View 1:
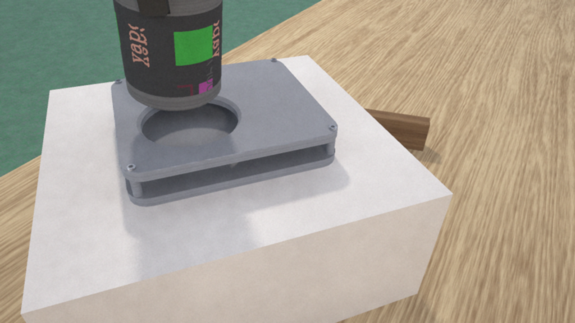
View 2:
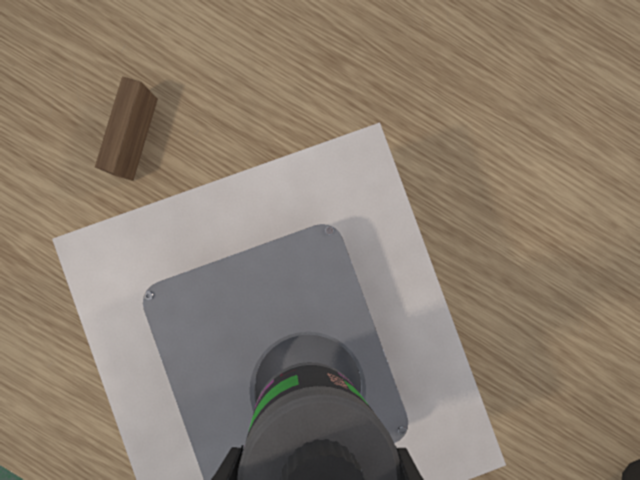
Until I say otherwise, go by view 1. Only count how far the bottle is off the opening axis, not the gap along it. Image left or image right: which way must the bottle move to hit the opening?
Image right
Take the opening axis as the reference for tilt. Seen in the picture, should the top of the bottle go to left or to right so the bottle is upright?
left
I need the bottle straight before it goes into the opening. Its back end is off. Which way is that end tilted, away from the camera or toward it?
Toward the camera.
